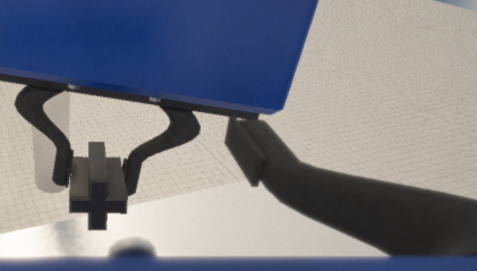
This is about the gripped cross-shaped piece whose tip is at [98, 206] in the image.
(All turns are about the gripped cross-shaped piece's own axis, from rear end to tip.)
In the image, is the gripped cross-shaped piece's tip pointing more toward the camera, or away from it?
Toward
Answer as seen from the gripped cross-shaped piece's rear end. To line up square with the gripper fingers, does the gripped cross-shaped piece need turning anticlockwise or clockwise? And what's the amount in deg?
9° anticlockwise
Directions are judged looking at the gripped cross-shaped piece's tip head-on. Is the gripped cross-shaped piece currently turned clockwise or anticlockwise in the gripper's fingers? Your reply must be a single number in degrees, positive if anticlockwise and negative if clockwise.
9
